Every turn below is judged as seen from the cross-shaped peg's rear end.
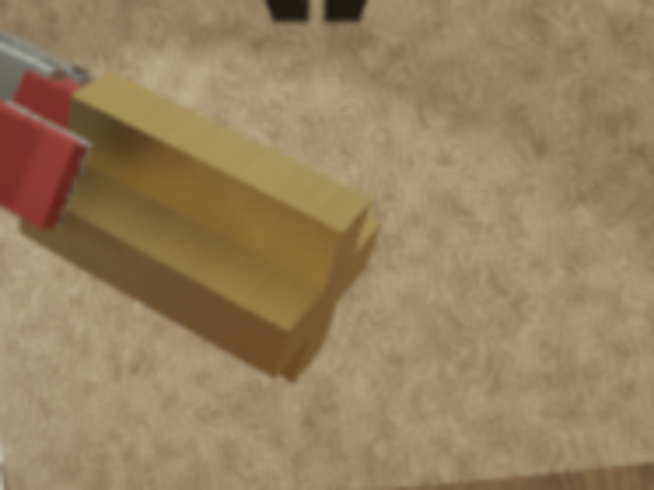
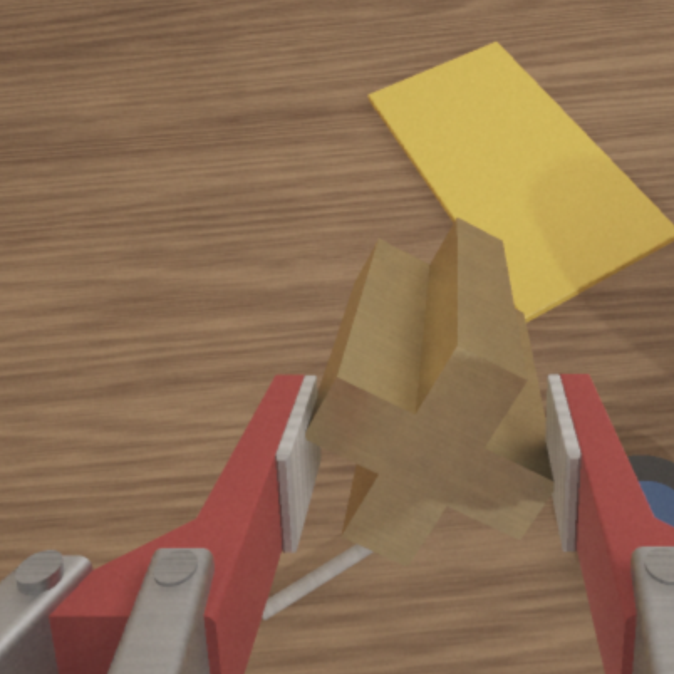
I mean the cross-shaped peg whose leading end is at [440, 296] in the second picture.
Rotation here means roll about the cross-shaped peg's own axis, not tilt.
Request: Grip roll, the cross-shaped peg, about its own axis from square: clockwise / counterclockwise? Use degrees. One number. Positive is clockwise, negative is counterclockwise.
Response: 29
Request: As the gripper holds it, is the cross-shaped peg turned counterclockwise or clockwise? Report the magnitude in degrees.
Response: 29° clockwise
